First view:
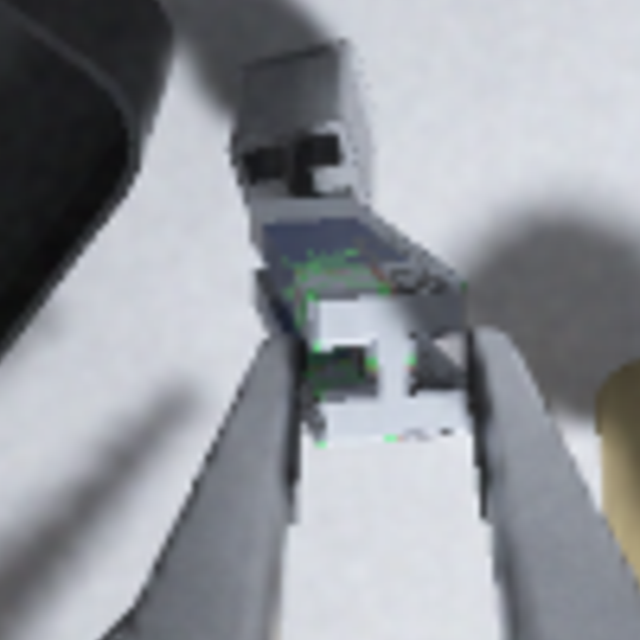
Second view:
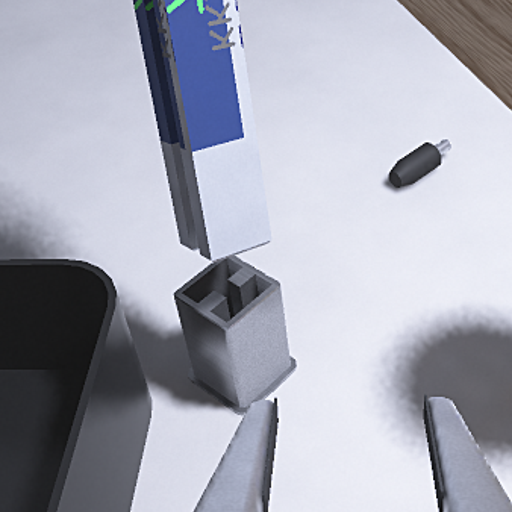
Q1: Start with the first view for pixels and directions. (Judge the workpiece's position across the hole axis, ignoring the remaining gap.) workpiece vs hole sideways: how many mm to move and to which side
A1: 1.3 mm, left
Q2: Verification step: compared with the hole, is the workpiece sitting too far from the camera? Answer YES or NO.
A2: YES
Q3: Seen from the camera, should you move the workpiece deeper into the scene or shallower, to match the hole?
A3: Shallower
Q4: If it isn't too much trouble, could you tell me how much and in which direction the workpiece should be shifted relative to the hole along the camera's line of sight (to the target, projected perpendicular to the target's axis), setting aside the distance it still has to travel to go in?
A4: 3.7 mm toward the camera
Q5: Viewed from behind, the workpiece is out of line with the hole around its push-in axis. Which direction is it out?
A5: Clockwise
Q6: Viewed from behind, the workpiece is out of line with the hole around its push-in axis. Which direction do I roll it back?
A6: Counterclockwise
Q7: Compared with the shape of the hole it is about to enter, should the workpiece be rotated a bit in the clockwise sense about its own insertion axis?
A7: No
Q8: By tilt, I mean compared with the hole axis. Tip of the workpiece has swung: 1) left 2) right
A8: 1
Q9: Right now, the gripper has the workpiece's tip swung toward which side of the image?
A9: Left
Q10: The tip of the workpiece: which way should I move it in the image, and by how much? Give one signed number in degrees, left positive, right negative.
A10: -7°
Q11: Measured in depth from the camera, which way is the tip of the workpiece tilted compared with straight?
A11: Away from the camera
